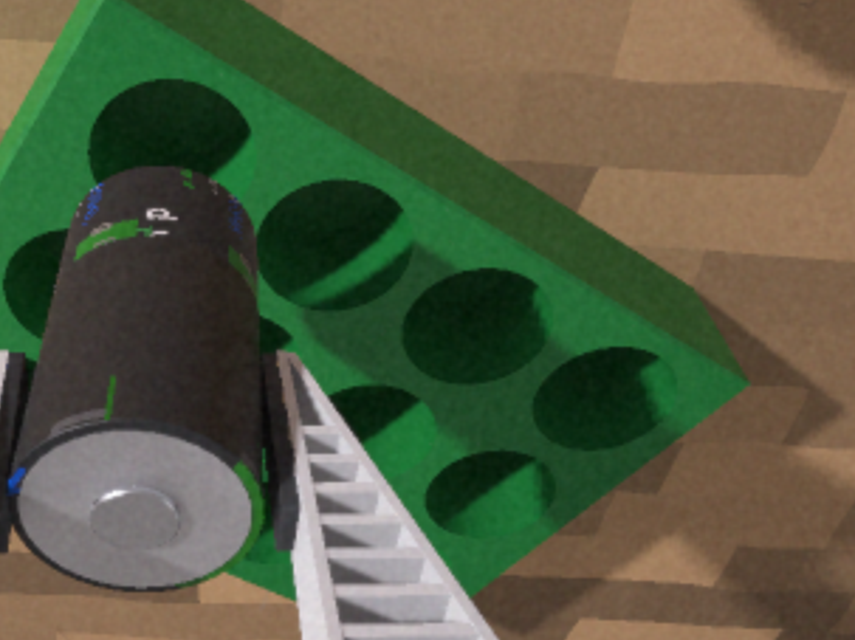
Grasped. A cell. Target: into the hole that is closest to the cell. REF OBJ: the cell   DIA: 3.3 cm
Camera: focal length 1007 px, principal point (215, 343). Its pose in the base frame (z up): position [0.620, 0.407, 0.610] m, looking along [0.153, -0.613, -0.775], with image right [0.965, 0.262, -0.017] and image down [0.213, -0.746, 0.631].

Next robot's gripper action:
It's lined up and straight, so push it straight in.
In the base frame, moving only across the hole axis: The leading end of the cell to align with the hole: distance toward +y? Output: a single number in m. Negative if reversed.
0.000
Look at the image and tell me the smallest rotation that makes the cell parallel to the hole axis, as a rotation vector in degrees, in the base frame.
[0, 0, 0]
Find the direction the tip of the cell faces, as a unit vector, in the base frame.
[0.00, 0.00, -1.00]
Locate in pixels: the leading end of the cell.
(162, 248)
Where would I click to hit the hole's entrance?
(172, 157)
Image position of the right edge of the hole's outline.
(255, 167)
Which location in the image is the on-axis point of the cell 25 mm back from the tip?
(153, 338)
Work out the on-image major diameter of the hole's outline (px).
168
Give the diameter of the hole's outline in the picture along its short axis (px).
149
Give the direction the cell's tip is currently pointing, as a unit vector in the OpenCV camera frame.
[0.02, -0.63, 0.78]
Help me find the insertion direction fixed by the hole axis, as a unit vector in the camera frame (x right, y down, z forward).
[0.02, -0.63, 0.78]
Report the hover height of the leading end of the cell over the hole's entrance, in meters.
0.032
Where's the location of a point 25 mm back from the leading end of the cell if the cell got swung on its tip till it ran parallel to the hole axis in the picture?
(153, 338)
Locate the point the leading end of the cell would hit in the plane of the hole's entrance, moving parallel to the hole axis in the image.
(172, 157)
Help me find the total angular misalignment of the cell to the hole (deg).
0
